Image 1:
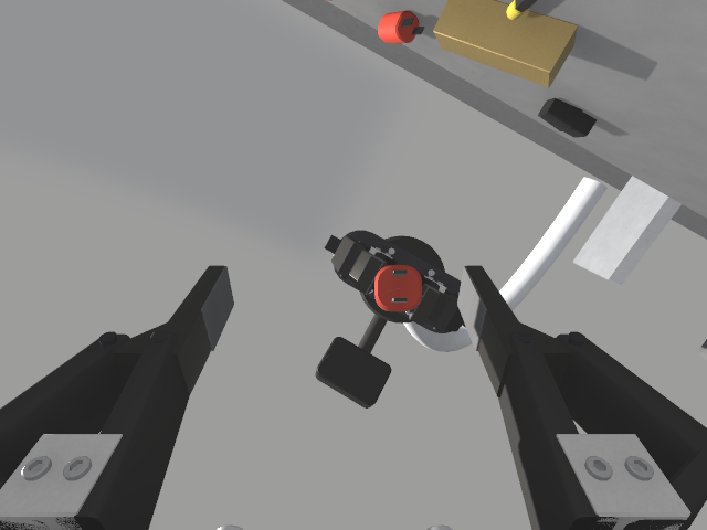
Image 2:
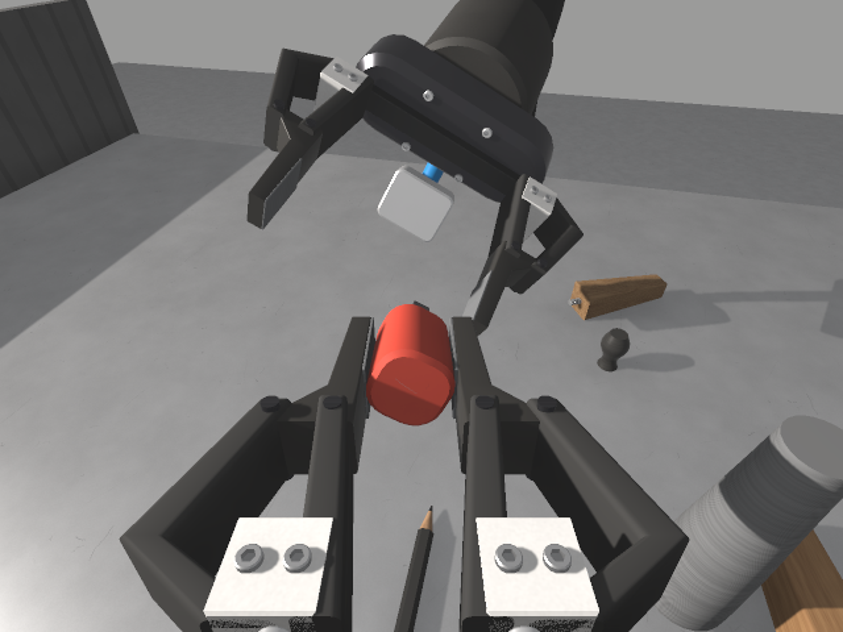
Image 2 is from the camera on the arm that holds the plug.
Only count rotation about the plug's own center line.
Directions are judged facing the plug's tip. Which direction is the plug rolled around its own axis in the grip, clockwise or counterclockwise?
Counterclockwise

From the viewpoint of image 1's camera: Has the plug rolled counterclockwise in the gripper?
Yes
